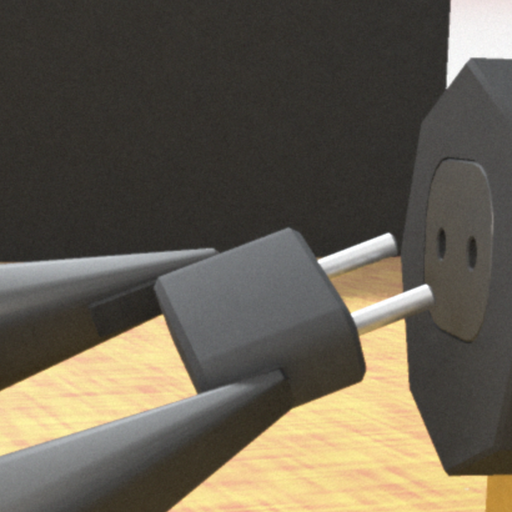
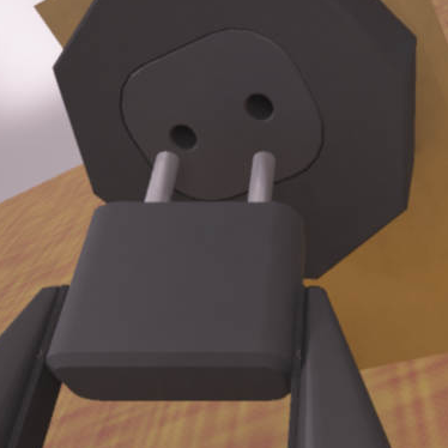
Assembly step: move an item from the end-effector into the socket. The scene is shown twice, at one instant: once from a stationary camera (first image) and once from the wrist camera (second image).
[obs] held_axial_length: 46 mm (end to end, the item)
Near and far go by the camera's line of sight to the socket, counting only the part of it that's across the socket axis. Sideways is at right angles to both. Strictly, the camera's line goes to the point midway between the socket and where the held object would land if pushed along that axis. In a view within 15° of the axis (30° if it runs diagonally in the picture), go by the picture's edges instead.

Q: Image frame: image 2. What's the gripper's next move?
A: Swing the item's tail end 19° left and 10° towards the camera, pivoting on its tip. Roll it 26° counterclockwise, as seen from its tail end. Move the item 3 mm left and 2 mm towards the camera. Then push it straight in.
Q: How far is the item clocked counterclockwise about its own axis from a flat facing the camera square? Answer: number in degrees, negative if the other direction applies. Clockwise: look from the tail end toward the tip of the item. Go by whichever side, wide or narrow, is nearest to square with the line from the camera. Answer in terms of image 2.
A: +17
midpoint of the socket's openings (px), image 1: [455, 248]
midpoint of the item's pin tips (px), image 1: [413, 268]
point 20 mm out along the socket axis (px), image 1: [352, 247]
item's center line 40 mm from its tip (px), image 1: [215, 344]
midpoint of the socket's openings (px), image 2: [220, 123]
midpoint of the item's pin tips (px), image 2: [216, 157]
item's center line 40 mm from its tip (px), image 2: [182, 345]
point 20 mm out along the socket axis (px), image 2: [182, 170]
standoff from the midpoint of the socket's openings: 8 mm
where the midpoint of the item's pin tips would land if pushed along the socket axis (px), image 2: [230, 139]
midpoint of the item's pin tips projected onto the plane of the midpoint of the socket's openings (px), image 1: [454, 268]
